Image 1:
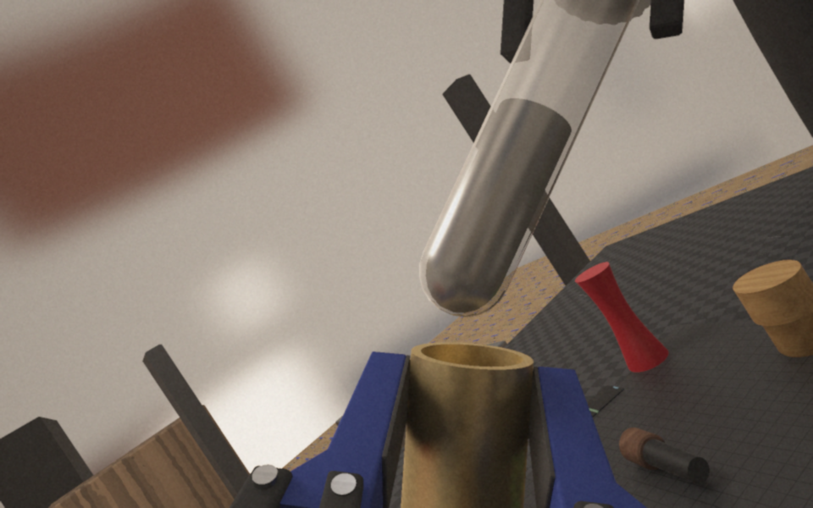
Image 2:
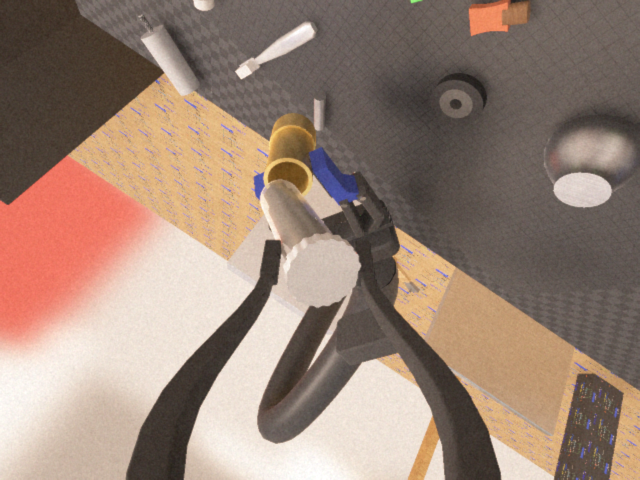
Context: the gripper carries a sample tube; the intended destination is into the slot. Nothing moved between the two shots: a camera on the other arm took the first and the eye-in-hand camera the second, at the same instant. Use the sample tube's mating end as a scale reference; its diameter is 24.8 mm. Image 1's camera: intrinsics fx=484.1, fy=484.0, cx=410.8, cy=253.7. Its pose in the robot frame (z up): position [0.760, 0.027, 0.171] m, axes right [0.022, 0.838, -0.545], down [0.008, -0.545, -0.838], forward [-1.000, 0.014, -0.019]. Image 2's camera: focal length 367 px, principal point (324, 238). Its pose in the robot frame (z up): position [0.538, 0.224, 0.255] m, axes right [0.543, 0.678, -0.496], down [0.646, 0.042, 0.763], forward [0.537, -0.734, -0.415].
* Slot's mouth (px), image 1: (471, 354)
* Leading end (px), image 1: (445, 311)
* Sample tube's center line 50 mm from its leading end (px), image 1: (522, 146)
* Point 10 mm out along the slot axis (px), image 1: (473, 317)
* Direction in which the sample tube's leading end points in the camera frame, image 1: [-0.42, 0.90, -0.05]
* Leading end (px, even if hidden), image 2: (277, 193)
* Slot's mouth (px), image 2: (288, 180)
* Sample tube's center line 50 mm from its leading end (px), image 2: (293, 222)
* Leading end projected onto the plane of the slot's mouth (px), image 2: (278, 185)
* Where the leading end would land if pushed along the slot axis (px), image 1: (442, 352)

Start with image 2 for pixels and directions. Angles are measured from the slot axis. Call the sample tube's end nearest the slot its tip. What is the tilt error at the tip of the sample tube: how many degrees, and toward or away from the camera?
17° away from the camera

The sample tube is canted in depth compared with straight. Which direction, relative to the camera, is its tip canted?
Away from the camera

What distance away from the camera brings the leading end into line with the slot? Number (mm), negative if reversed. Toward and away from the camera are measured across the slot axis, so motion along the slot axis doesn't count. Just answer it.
-5

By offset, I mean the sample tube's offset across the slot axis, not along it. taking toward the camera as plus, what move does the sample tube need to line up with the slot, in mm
+5 mm

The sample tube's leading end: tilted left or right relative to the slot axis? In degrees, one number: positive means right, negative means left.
-13

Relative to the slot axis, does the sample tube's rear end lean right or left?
Right
